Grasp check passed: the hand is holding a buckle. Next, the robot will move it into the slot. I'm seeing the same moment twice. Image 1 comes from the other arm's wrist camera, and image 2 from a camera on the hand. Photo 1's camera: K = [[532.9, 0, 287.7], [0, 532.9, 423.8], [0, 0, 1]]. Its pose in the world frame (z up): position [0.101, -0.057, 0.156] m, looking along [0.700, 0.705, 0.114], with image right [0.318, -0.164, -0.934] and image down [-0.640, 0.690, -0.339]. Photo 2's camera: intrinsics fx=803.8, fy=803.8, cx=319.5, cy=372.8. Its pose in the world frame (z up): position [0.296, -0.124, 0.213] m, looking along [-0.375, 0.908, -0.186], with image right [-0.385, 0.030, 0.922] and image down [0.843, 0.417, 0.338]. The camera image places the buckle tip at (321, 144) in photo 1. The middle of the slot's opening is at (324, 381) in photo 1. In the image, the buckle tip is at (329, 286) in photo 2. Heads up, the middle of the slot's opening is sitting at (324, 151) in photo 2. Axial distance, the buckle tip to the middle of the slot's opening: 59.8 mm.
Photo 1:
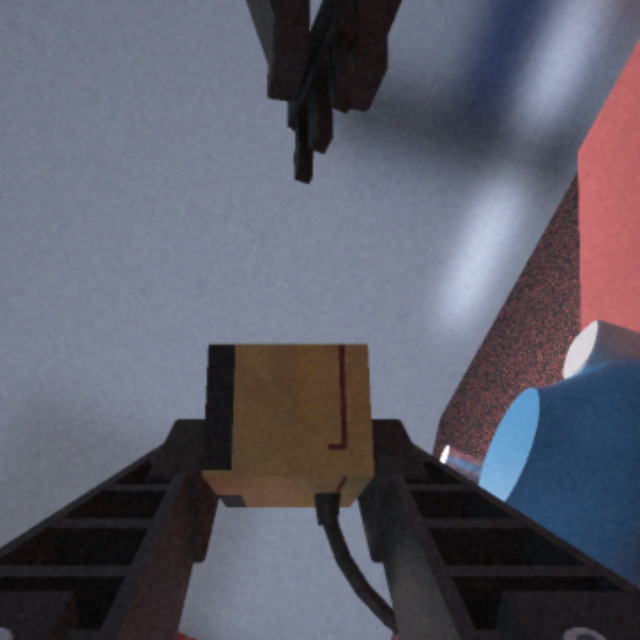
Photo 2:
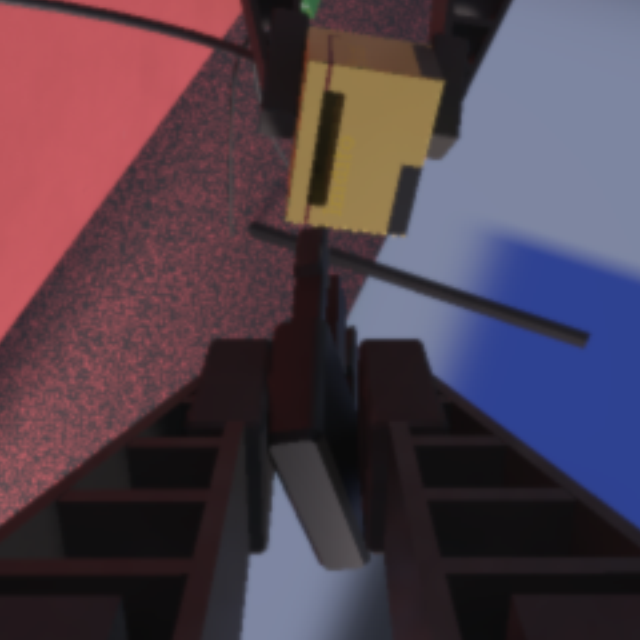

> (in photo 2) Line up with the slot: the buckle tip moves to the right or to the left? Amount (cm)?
0.0 cm

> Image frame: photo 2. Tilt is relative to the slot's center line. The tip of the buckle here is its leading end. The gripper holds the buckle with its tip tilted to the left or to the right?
The tip is tilted to the right.

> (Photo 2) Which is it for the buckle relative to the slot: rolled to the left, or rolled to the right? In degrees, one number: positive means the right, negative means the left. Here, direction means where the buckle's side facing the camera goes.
-22

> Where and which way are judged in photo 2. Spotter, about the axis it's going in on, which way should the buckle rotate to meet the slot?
Clockwise

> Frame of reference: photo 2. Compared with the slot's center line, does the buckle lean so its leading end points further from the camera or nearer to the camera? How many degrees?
Nearer, 9 degrees

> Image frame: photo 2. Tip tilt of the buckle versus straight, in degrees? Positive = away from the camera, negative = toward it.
-9°

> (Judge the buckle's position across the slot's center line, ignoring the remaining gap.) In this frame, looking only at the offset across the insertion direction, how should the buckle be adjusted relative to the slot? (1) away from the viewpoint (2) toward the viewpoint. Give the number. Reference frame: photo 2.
1

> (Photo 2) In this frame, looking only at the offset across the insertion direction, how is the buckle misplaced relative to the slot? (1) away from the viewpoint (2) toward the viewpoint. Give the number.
2

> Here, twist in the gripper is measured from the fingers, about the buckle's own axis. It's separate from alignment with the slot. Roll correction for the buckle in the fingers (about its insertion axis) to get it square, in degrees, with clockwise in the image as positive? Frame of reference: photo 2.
14°
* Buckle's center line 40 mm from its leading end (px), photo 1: (319, 45)
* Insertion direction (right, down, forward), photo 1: [0.00, 0.96, -0.29]
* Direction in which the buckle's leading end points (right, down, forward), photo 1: [-0.01, 0.90, -0.44]
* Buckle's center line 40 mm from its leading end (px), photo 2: (321, 499)
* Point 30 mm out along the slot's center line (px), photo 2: (325, 215)
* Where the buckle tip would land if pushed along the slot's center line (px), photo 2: (326, 138)
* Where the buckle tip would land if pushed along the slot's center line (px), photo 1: (326, 376)

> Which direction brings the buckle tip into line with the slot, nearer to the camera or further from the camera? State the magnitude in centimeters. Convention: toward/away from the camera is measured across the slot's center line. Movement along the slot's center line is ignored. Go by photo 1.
Further, 0.3 cm

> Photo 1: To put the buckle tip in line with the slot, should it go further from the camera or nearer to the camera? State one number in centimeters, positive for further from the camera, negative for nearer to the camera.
0.3
